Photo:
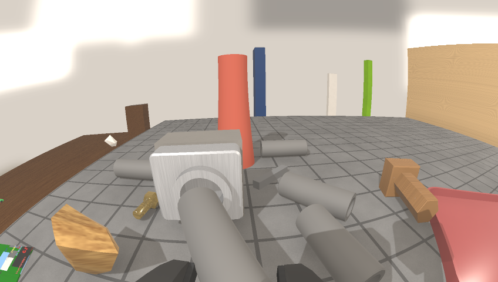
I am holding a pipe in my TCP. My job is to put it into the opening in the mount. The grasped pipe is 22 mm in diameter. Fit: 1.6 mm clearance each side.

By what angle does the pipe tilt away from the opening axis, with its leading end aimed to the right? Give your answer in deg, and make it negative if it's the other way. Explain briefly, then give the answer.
Leading end at x=198, y=205
30 mm back along its center line: x=217, y=248
If it were straight, that would be at x=189, y=247
The difference has a component of 27.5 px to the right
At about 2.56 px/mm, that's 27.5 / 2.56 = 10.7 mm
Its back end leans asin(10.7 / 30) = 21° that way, so its leading end points to the left
Final answer: -21

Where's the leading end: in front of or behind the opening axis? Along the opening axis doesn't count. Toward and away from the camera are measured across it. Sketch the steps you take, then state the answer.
Leading end at x=198, y=205, opening at x=201, y=197
Gap along the axis ≈ 11.8 mm
Pushed straight in, it lands at x=201, y=193
Its miss has a component of 4.1 px toward the viewer
Scale that way ≈ 1.47 px/mm
Offset = 4.1 / 1.47 = 2.8 mm
Final answer: in front

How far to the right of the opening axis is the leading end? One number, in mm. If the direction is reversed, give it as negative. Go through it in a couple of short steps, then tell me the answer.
Leading end at x=198, y=205, opening at x=201, y=197
Gap along the axis ≈ 11.8 mm
Pushed straight in, it lands at x=201, y=193
Its miss has a component of 1.0 px to the left
Scale that way ≈ 1.76 px/mm
Offset = 1.0 / 1.76 = 0.6 mm
Final answer: -0.6
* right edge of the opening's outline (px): x=222, y=202
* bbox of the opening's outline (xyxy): [180, 178, 223, 215]
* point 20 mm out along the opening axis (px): x=196, y=219
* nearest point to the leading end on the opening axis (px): x=198, y=209
